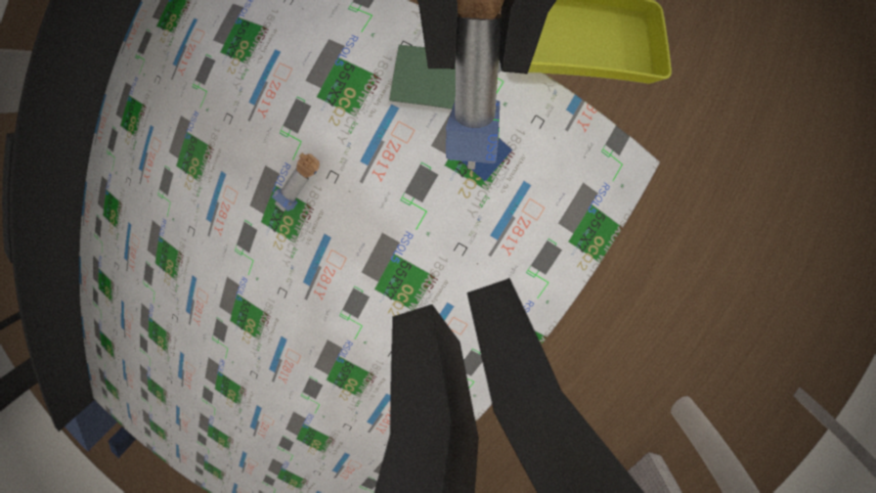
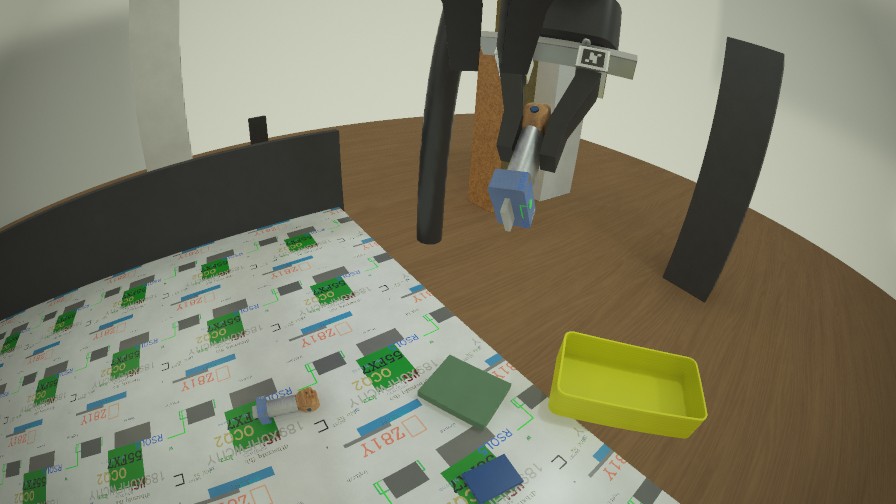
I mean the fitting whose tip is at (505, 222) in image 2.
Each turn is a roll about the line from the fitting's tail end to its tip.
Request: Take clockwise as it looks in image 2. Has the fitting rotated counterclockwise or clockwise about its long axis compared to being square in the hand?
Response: Counterclockwise
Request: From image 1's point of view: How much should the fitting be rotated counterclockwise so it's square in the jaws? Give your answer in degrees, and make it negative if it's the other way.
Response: 7.7
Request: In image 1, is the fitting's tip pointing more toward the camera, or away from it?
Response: Away
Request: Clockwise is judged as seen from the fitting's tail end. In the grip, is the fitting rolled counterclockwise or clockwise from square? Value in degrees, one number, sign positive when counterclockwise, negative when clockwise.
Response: -7.7
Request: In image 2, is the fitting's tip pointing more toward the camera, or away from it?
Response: Toward
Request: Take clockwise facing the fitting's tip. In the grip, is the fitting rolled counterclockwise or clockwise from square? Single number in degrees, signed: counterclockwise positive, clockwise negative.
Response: 7.7
